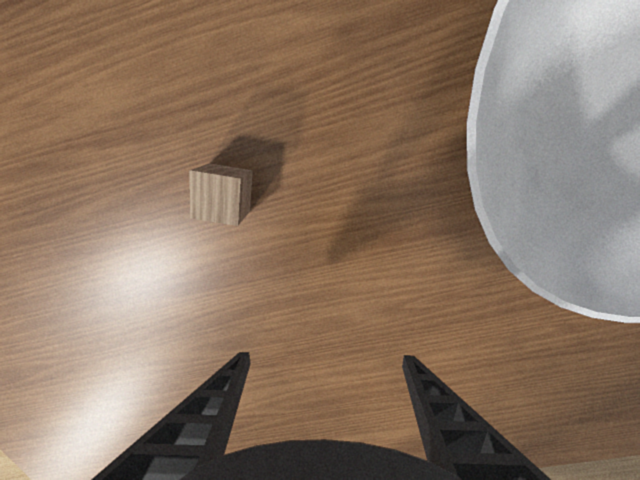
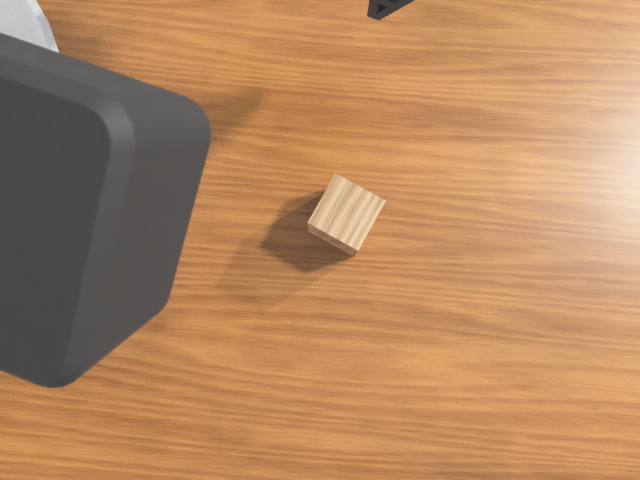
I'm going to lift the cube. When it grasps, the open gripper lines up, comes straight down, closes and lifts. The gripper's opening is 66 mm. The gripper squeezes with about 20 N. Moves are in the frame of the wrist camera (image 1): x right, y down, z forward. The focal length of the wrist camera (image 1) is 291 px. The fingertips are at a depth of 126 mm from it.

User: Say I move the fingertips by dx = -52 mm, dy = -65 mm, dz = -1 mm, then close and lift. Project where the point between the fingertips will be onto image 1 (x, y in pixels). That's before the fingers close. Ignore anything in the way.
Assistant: (205, 208)

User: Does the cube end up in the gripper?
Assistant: No

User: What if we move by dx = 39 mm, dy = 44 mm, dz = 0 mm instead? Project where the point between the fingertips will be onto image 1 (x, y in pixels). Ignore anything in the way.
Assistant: (415, 460)

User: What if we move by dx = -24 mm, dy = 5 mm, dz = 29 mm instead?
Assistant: (279, 345)

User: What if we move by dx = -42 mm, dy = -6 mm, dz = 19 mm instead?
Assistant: (241, 332)

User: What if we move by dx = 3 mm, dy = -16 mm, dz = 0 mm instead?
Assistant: (332, 323)
